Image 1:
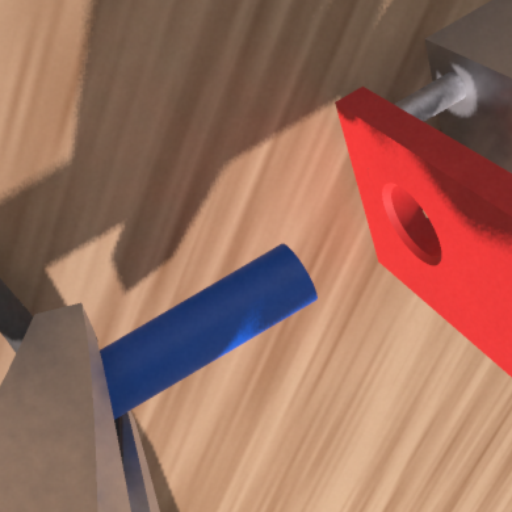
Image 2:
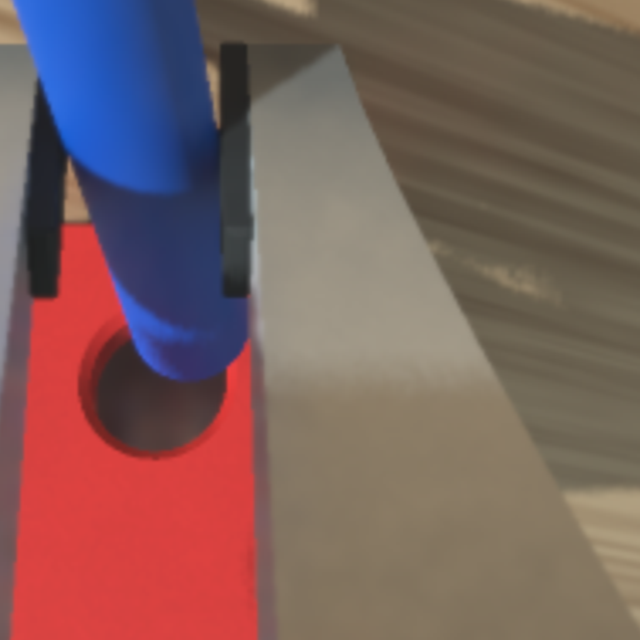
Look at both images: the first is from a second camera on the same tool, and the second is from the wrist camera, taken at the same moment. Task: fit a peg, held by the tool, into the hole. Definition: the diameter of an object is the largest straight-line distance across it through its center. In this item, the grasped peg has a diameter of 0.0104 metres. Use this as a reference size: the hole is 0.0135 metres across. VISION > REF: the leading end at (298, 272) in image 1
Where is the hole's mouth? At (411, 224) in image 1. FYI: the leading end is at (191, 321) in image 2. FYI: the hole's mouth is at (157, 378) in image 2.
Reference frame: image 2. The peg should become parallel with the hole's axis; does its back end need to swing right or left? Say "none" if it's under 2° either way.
none

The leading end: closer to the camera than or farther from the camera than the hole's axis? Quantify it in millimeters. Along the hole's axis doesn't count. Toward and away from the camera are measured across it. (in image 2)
3 mm closer

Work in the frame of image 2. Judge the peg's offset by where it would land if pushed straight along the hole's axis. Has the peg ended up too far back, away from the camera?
No
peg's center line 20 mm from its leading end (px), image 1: (189, 336)
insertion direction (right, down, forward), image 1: [0.86, -0.50, 0.05]
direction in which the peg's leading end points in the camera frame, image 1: [0.86, -0.50, 0.05]
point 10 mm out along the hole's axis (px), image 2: (146, 345)
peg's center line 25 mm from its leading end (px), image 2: (162, 212)
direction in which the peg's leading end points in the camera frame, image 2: [0.05, 0.54, 0.84]
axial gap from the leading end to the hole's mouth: 21 mm
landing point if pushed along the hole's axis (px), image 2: (210, 392)
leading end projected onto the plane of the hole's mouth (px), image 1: (411, 205)
